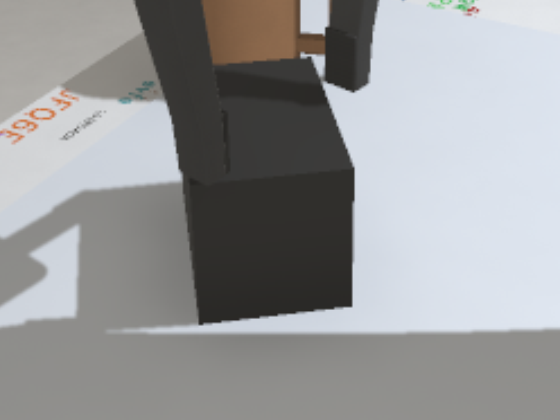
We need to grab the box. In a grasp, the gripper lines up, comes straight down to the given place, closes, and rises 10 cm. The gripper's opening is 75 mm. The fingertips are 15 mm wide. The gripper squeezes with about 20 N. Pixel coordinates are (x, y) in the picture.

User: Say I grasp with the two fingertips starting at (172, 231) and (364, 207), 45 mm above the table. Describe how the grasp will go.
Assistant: It's held firmly, and lifts cleanly.
